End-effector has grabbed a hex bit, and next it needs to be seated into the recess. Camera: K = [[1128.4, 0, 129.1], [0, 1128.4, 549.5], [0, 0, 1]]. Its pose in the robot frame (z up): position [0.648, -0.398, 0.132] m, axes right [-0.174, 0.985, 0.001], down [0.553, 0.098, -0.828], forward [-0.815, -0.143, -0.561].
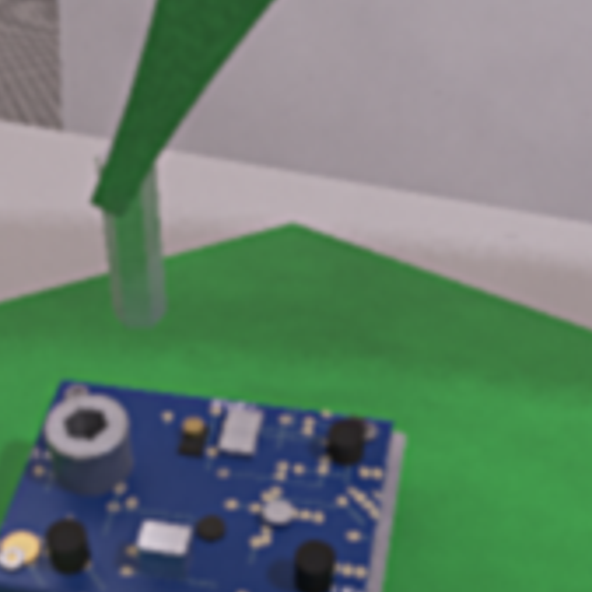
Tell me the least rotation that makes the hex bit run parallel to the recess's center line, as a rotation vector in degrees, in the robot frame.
[1, -2, 0]
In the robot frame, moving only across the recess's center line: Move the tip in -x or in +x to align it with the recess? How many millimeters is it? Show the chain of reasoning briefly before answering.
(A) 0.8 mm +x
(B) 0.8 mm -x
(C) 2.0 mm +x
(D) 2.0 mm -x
Move right ≈ -12.7 mm, along [-0.24, 0.96, 0.12]
Move away from the camera ≈ 1.2 mm, along [-0.91, -0.27, 0.31]
x: -12.7 × -0.24 + 1.2 × -0.91 = 2.0 mm
=> C
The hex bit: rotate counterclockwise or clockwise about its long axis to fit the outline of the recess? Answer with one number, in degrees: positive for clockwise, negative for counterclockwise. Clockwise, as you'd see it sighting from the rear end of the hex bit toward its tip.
12
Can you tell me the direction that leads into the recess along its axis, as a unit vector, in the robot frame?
[-0.34, 0.03, -0.94]
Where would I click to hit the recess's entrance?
(85, 423)
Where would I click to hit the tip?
(140, 314)
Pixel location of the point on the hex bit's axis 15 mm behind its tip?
(133, 245)
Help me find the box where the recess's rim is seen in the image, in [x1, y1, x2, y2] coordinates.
[62, 407, 108, 440]
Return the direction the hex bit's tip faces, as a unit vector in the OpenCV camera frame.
[0.08, 0.57, 0.82]
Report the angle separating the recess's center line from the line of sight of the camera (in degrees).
44
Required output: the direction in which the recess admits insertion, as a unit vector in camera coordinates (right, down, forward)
[0.09, 0.60, 0.80]
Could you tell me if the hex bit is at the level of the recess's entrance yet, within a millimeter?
no
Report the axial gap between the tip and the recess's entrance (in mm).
26.5
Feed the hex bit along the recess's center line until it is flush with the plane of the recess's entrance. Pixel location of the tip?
(151, 419)
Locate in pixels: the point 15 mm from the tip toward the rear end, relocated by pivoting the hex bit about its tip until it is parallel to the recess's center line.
(132, 243)
